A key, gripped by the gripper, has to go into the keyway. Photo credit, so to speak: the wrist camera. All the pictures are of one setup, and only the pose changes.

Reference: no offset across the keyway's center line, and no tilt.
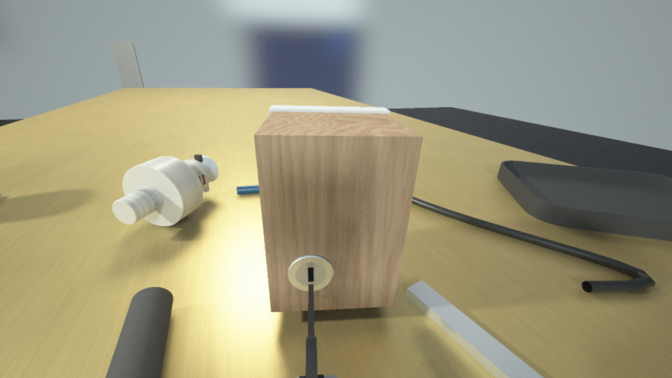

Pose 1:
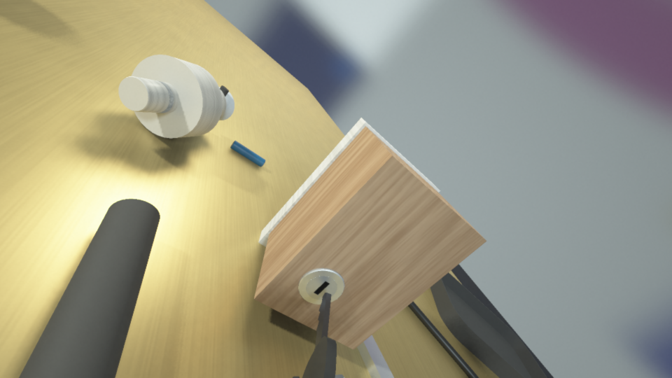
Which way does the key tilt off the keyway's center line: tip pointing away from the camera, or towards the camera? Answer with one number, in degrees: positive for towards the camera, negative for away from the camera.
-8

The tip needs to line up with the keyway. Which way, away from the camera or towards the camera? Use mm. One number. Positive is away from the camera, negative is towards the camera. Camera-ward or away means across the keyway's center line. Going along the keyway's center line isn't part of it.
-1

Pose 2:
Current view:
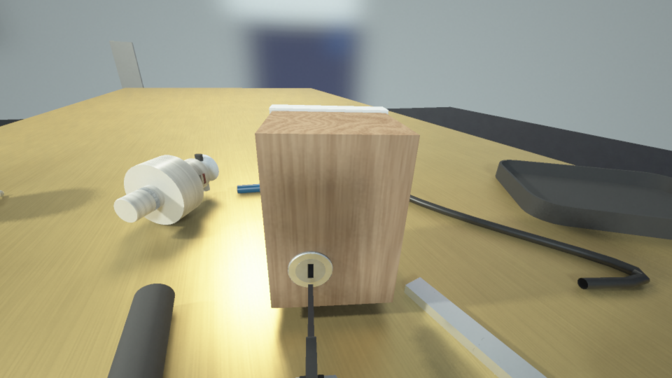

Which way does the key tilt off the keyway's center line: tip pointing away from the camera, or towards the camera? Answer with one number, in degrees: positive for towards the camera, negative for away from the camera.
0

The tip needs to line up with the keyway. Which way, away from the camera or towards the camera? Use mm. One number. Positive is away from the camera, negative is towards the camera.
0
